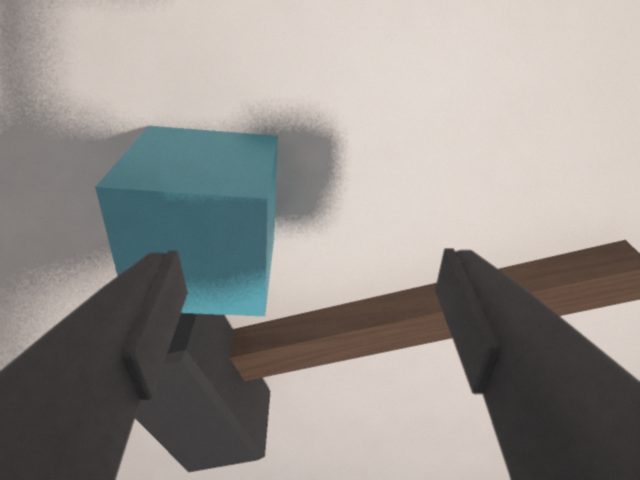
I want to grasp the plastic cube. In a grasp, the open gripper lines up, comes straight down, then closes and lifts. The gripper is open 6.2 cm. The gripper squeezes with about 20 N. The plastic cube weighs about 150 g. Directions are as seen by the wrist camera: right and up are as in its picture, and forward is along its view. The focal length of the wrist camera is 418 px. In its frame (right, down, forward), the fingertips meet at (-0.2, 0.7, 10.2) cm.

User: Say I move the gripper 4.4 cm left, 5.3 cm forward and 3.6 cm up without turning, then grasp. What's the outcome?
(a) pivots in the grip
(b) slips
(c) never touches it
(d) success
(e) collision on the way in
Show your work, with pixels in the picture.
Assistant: Open fingertips: (111, 163) and (280, 163)
Their height above the table: 3.1 cm
Way in: clear.
The fingers overlap it by 2.4 cm from their tips.
Width at the pads: 5.4 cm
Once gripped, the pads press on it head-on.
Weight: about 150 g
Center of mass: (205, 218), 2.6 cm horizontally from the middle of where it's gripped
The pads can hold that.
Answer: d

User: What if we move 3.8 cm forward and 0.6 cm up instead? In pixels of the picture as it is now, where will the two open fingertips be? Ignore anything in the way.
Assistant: (221, 243) and (407, 242)

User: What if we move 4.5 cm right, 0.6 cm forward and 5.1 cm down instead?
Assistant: (368, 467) and (607, 462)

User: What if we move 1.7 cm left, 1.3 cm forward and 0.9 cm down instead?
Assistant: (135, 301) and (363, 298)

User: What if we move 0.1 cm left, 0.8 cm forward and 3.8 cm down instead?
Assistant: (187, 415) and (424, 411)

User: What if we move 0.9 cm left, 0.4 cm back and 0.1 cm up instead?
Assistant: (137, 267) and (404, 264)

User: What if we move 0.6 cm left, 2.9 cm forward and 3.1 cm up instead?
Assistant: (193, 165) and (392, 164)

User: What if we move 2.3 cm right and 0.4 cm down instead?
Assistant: (278, 289) and (532, 286)
